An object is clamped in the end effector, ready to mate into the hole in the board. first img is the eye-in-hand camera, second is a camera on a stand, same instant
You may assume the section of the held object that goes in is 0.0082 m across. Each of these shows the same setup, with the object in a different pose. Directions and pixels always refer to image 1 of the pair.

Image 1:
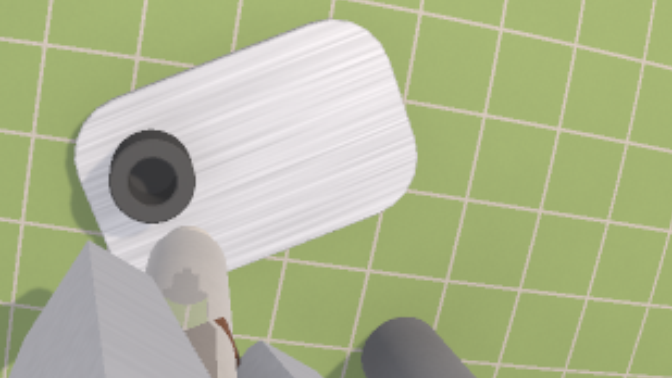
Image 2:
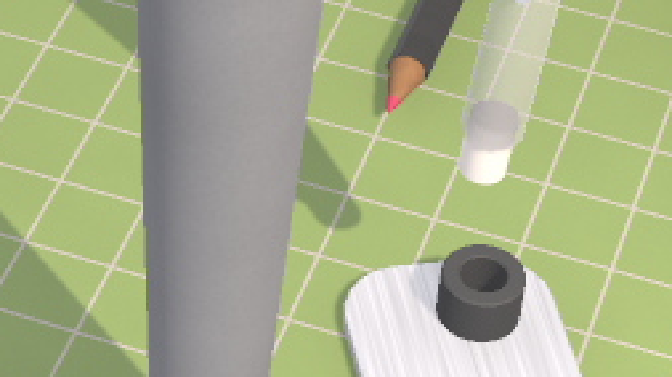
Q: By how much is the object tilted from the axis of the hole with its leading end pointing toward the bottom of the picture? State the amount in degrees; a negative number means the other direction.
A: 5
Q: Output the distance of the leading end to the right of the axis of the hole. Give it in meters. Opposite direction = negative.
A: 0.005
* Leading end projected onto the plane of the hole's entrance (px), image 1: (178, 200)

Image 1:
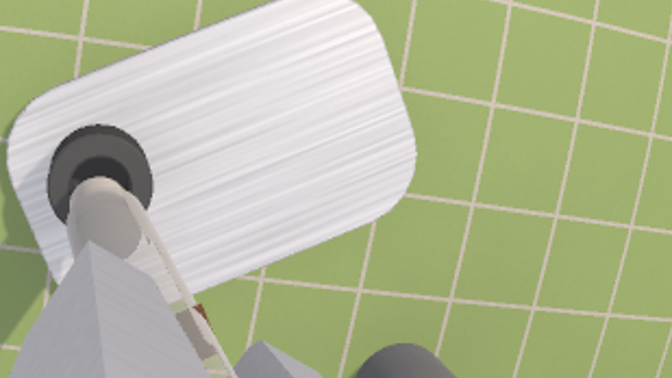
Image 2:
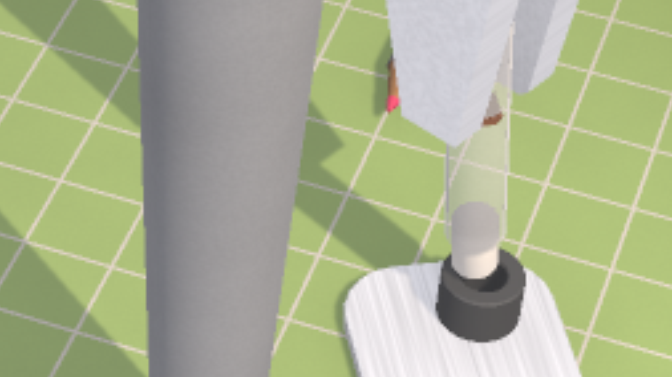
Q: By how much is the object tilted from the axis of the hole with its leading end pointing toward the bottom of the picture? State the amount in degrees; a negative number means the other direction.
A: -5
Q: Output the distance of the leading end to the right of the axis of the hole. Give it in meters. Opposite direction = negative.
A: 0.000
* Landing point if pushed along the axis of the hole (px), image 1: (98, 200)

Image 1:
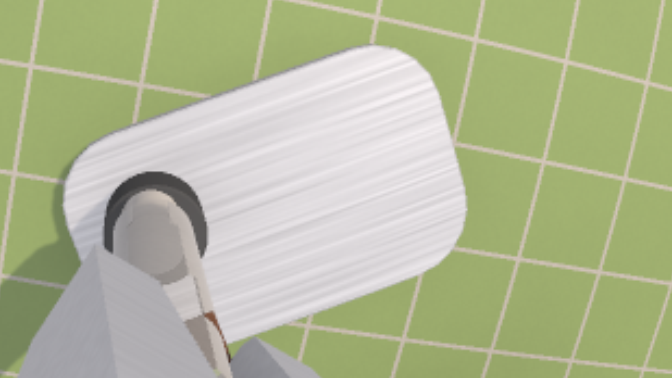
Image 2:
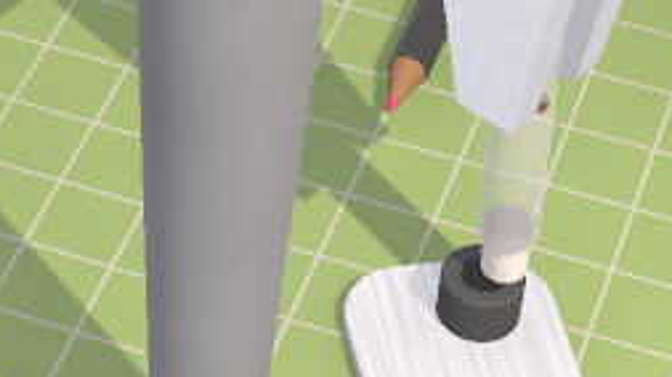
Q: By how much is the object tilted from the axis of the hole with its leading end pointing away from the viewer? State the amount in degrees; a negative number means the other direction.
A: -2
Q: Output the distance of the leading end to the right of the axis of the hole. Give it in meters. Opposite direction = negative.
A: 0.000
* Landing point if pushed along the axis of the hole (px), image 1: (150, 214)

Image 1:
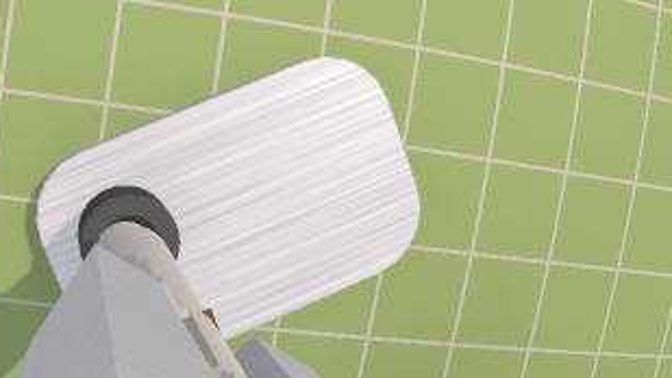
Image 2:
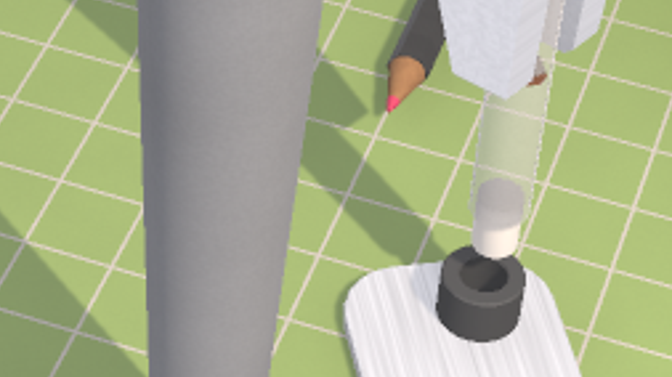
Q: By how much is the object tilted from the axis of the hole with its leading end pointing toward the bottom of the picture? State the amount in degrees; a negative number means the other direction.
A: -1
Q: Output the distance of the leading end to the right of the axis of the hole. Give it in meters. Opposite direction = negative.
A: -0.001
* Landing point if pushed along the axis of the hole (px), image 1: (121, 239)

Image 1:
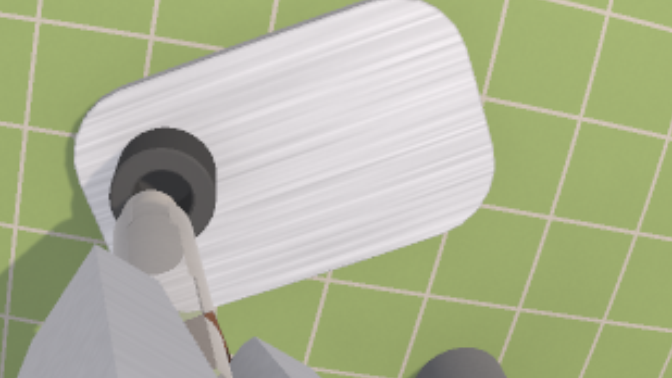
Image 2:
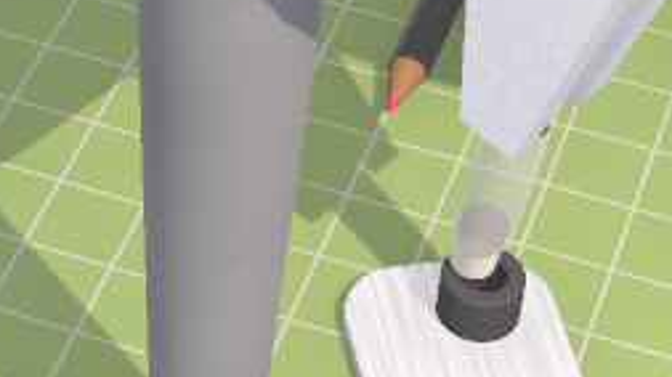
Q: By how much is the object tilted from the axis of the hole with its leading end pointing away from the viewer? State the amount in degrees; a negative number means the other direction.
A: 7
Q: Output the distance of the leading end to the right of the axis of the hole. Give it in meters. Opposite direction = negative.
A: -0.001
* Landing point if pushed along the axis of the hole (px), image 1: (151, 214)
